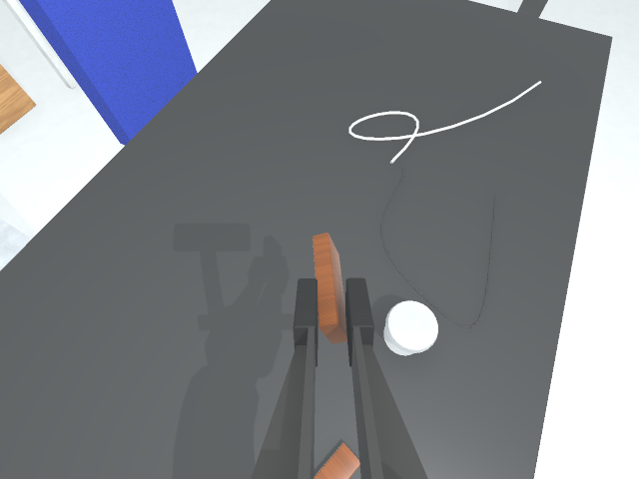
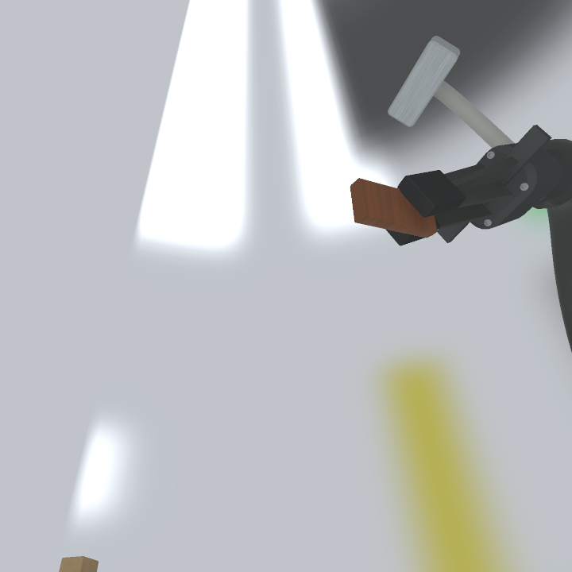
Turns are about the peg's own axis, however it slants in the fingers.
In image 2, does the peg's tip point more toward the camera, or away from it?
Toward

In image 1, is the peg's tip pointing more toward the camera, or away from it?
Away

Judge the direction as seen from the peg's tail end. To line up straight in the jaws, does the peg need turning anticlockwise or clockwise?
Clockwise
